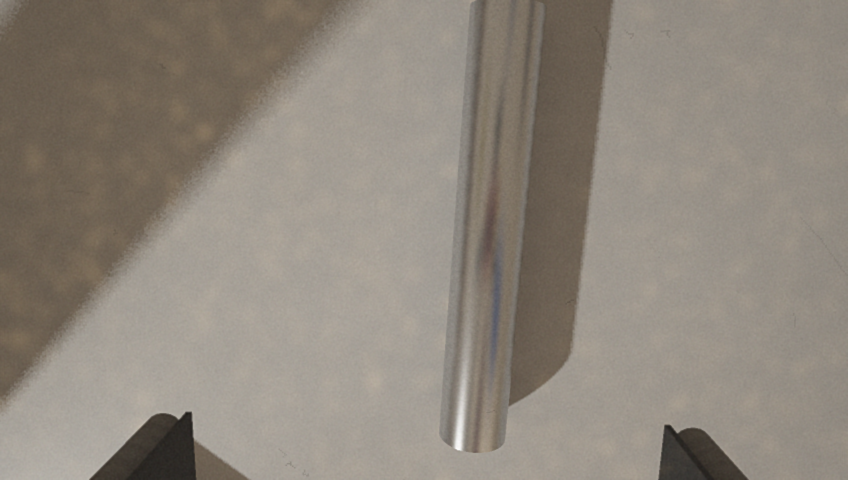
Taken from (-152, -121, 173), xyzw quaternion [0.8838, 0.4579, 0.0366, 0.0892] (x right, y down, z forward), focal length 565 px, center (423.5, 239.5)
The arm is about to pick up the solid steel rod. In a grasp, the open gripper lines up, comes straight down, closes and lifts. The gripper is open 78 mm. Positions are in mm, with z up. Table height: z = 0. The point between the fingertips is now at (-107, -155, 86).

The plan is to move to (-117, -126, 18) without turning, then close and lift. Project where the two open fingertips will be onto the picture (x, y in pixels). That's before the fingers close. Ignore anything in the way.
(352, 239) and (633, 246)

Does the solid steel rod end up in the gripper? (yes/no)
no
